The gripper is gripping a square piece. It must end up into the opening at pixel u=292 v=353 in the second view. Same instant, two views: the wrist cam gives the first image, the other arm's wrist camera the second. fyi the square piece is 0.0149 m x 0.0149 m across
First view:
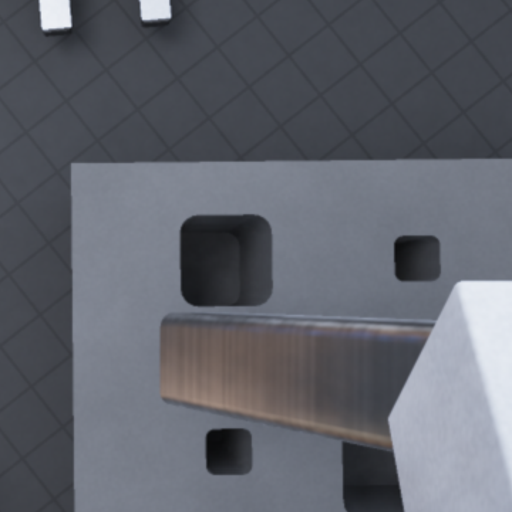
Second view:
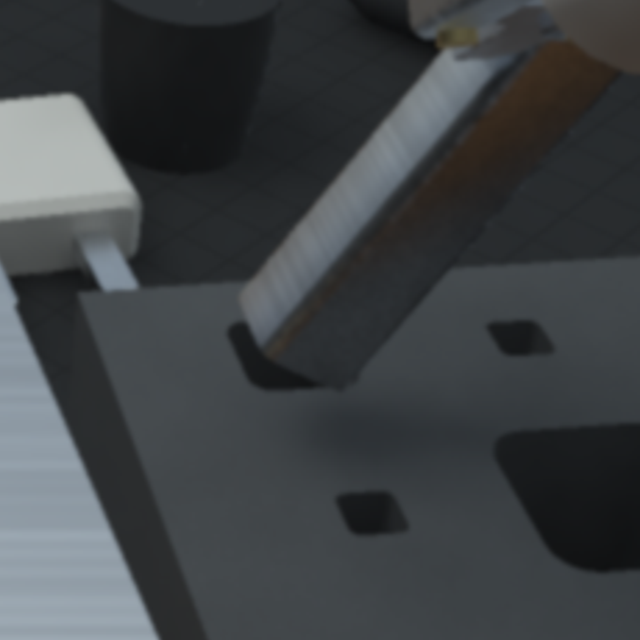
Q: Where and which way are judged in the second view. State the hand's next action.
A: Tilt the square piece's rear end 29 deg left and 11 deg to the near side, pivoting on its tip. Shift the square piece 18 mm to the far side. Then guide it straight in.
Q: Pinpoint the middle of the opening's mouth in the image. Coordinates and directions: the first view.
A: (226, 260)
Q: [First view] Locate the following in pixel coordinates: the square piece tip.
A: (197, 357)
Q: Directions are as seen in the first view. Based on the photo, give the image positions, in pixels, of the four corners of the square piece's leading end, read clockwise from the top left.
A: (160, 312), (232, 311), (232, 399), (159, 405)
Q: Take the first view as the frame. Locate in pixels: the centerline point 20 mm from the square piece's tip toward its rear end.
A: (283, 367)
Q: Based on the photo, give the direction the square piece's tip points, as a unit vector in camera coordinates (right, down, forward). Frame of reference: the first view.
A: [-0.51, 0.00, 0.86]
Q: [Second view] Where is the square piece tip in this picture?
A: (290, 342)
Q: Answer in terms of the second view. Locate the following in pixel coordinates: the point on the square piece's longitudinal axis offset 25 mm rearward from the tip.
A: (403, 210)
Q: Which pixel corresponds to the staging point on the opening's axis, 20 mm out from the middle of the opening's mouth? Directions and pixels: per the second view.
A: (308, 241)
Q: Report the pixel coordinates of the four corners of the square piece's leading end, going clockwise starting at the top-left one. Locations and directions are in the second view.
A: (234, 290), (316, 329), (348, 396), (263, 357)
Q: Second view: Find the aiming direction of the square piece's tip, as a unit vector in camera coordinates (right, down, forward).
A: [-0.52, 0.76, 0.38]
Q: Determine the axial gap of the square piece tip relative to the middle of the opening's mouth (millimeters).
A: 15
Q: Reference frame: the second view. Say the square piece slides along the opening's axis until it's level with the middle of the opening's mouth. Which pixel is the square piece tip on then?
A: (278, 429)
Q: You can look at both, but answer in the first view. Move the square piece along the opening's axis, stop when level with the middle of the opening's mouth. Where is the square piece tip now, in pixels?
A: (187, 352)
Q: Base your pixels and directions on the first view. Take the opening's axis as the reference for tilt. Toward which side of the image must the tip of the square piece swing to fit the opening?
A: Right
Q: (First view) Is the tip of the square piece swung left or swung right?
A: It's swung left.
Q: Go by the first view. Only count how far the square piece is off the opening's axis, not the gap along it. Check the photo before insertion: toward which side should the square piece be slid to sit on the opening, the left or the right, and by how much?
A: The right, 7 mm
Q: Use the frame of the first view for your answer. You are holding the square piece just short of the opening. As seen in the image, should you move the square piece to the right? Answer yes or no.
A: Yes
